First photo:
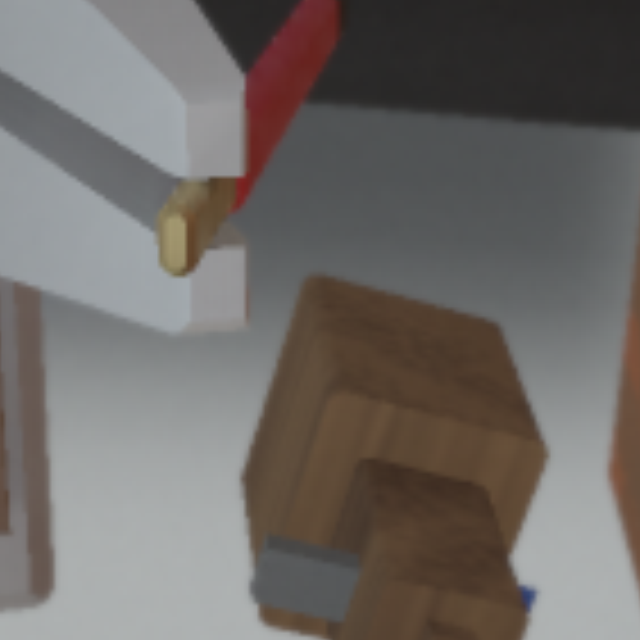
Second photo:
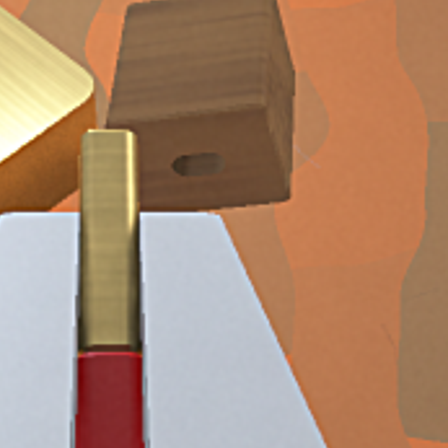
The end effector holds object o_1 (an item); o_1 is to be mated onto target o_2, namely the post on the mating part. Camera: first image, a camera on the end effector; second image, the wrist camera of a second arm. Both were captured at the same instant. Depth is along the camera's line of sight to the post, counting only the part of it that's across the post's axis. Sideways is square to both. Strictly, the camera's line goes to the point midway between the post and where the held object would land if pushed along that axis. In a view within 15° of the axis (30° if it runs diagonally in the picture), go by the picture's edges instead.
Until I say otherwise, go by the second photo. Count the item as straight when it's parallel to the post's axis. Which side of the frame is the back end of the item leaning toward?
Right
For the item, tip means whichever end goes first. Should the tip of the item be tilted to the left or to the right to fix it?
The tip should be tilted to the right.
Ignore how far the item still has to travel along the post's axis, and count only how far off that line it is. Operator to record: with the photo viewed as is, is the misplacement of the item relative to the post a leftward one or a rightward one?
Rightward
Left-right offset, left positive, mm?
-8.8 mm
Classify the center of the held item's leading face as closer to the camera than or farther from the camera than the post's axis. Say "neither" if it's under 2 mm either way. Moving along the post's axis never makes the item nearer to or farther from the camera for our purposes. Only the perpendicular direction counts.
Farther
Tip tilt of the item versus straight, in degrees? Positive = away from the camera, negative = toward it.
-11°
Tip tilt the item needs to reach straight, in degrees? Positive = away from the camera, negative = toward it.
+11°
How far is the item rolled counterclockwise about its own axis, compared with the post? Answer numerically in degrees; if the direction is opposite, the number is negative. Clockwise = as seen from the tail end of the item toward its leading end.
-17
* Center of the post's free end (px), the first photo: (176, 242)
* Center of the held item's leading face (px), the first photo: (370, 404)
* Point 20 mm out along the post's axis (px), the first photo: (128, 316)
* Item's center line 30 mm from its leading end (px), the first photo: (421, 613)
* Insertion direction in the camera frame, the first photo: [0.01, -0.41, 0.91]
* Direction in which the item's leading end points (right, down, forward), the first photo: [-0.17, -0.52, 0.84]
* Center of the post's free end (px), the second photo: (108, 133)
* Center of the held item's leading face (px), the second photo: (199, 164)
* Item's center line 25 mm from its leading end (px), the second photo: (214, 15)
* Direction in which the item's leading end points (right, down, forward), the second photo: [-0.12, 0.70, -0.71]
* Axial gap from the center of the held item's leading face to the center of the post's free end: 6.3 mm
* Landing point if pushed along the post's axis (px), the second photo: (201, 215)
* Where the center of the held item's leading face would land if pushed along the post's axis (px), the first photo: (376, 379)
